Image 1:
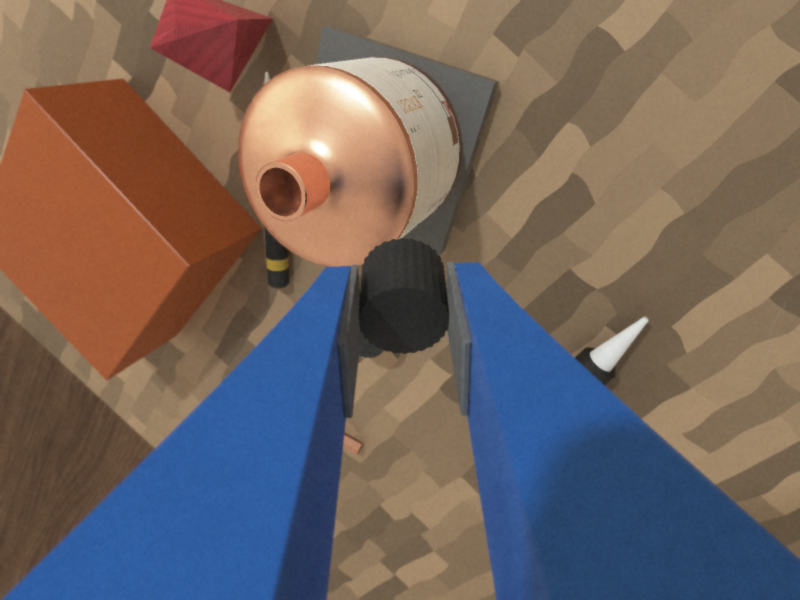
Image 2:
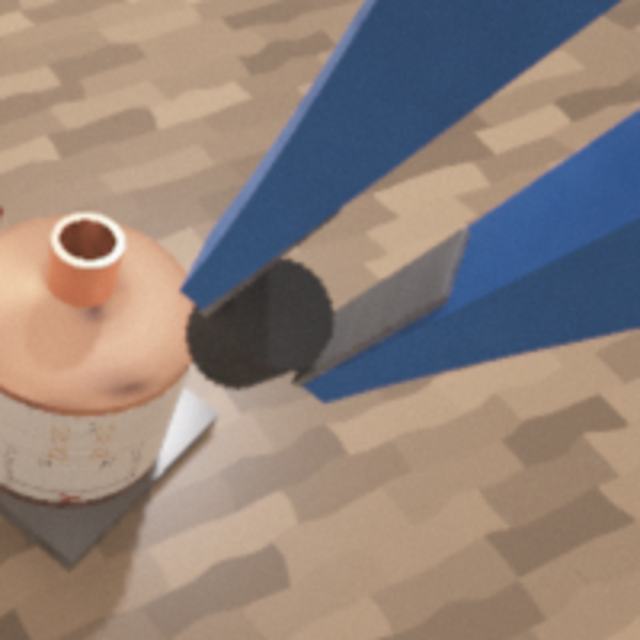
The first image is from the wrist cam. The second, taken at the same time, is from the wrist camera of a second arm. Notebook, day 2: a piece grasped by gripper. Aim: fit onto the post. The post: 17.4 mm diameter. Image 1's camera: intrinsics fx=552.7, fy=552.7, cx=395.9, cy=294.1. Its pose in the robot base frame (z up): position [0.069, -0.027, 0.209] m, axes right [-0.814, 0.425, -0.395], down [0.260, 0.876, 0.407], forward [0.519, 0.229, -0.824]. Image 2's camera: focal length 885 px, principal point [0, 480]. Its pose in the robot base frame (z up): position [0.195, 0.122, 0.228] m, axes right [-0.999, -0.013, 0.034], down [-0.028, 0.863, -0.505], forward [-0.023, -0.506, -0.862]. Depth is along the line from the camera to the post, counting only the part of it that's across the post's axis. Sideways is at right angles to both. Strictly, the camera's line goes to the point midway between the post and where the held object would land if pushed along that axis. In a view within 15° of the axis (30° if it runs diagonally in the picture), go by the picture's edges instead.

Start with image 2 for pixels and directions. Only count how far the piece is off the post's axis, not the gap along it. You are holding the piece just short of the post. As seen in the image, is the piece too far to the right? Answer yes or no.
Yes
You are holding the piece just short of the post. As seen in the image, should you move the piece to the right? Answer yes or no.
No
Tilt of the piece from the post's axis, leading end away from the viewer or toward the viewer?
Away
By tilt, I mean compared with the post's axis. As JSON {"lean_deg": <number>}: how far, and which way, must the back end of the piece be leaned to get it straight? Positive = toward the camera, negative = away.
{"lean_deg": -20}
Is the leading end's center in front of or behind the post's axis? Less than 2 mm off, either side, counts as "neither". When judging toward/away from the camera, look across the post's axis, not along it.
In front
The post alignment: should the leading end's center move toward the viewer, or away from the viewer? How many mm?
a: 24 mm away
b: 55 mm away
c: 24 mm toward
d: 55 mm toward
a
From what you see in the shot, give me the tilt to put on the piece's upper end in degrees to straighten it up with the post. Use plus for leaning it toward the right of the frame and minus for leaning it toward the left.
-19°
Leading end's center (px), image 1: [402, 271]
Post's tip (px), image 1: [280, 192]
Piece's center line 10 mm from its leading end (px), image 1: [403, 296]
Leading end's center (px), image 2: [232, 338]
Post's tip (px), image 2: [87, 239]
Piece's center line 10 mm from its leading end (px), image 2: [257, 326]
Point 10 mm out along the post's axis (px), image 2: [93, 206]
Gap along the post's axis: 5 mm
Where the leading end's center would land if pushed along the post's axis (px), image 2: [225, 354]
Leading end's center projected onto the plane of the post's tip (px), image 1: [410, 264]
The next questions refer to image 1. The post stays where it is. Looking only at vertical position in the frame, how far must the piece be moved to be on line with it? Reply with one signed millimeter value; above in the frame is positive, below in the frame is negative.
+37 mm
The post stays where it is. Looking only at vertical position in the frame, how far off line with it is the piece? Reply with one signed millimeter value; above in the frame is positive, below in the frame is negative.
-37 mm
